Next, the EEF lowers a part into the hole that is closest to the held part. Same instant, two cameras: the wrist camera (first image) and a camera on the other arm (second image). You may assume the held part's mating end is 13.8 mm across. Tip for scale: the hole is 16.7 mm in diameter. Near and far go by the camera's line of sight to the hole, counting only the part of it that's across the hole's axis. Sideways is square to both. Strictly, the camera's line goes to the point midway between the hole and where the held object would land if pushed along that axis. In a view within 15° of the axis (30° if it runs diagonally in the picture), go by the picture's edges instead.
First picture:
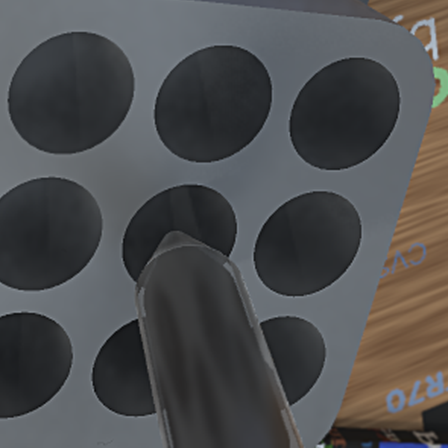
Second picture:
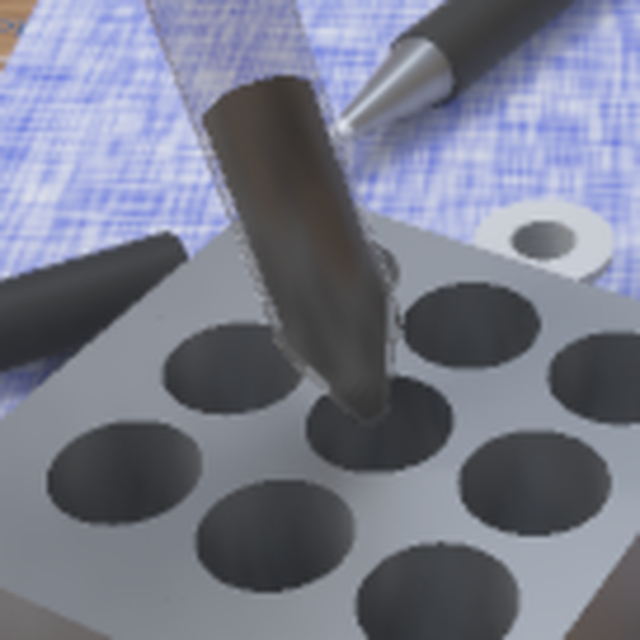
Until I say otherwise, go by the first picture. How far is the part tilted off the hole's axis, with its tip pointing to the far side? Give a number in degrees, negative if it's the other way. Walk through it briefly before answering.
Tip at (175,242)
30 mm back along its center line: (214,384)
If it were straight, that would be at (280,379)
The difference has a component of 29.9 px to the near side
At about 6.83 px/mm, that's 29.9 / 6.83 = 4.4 mm
Its back end leans asin(4.4 / 30) = 8° that way, so its tip points to the far side
Answer: 8
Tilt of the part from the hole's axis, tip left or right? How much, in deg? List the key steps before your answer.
Tip at (175,242)
30 mm back along its center line: (214,384)
If it were straight, that would be at (280,379)
The difference has a component of 55.0 px left
At about 9.03 px/mm, that's 55.0 / 9.03 = 6.1 mm
Its back end leans asin(6.1 / 30) = 12° that way, so its tip points right
Answer: 12 degrees right
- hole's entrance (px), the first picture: (180,239)
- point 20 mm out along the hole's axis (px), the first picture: (245,324)
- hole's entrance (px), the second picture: (379,422)
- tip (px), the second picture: (372,416)
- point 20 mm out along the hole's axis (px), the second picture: (369,281)
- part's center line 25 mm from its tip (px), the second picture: (304,231)
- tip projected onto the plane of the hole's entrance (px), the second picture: (372,419)
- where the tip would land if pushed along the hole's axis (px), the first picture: (173,239)
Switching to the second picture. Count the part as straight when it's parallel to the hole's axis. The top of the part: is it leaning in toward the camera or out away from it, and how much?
Out away from the camera, 6 degrees
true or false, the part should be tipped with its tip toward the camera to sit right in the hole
false
